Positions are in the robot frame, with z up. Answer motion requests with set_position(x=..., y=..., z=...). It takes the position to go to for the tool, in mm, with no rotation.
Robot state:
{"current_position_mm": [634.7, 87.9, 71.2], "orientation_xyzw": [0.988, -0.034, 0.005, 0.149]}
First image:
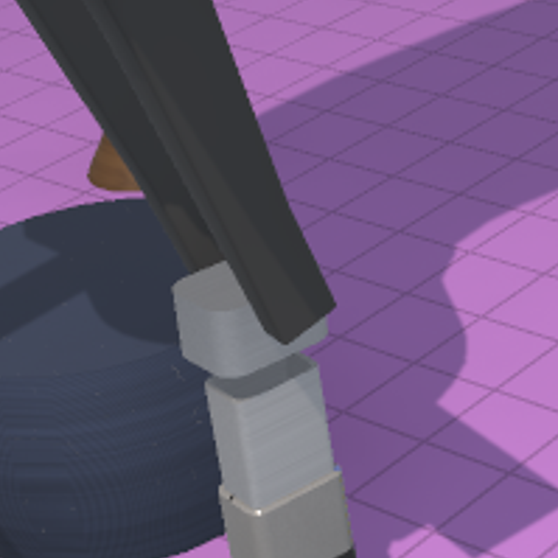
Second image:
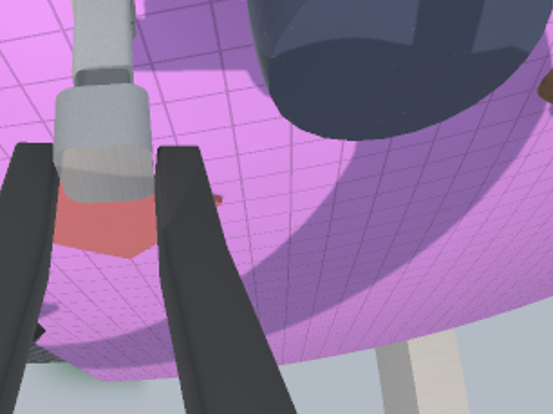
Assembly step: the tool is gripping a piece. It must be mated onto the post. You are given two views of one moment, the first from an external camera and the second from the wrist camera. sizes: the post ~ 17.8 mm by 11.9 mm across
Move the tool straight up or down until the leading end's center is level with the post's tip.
set_position(x=634.7, y=87.9, z=65.2)

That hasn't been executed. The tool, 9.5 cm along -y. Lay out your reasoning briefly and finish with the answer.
Now at [634.7, 87.9, 71.2]
Move by [0.0, -95.0, 0.0]
x: 634.7 + 0.0 = 634.7
y: 87.9 - 95.0 = -7.1
z: 71.2 + 0.0 = 71.2
=> set_position(x=634.7, y=-7.1, z=71.2)
